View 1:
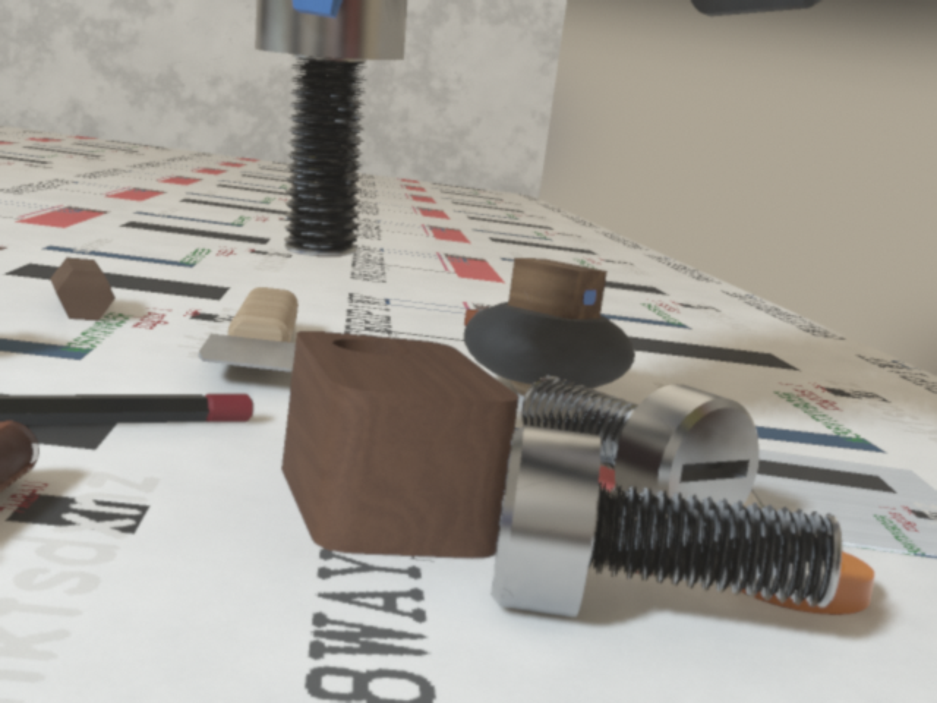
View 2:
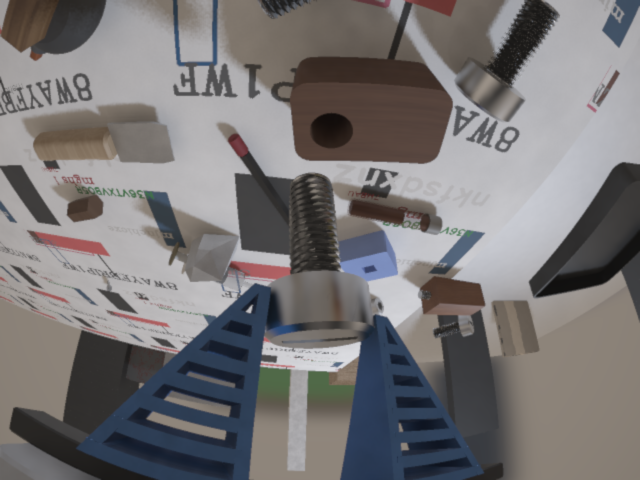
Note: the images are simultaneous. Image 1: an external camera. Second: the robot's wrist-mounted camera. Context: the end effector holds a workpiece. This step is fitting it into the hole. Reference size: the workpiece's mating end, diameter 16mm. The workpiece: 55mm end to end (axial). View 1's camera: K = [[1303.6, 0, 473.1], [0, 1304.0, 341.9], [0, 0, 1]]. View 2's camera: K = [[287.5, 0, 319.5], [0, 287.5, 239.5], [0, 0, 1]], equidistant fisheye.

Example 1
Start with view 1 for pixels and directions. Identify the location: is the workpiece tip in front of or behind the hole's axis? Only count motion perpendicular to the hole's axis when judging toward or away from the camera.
behind
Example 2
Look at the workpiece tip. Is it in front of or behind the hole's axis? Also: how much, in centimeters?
behind, 0.52 cm
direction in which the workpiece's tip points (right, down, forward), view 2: [-0.06, -0.86, 0.51]
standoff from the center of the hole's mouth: 1.85 cm
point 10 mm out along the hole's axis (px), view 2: (331, 146)
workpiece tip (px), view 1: (320, 250)
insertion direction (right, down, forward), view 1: [-0.13, 0.98, 0.15]
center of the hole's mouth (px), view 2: (331, 131)
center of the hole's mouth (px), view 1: (371, 346)
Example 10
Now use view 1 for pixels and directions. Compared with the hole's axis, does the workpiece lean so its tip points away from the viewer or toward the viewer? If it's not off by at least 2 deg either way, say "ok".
away
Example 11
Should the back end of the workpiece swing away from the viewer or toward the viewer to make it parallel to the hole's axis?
away
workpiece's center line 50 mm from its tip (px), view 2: (318, 322)
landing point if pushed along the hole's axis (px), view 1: (310, 335)
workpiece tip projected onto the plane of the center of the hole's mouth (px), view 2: (312, 155)
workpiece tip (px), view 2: (311, 186)
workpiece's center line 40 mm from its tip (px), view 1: (329, 58)
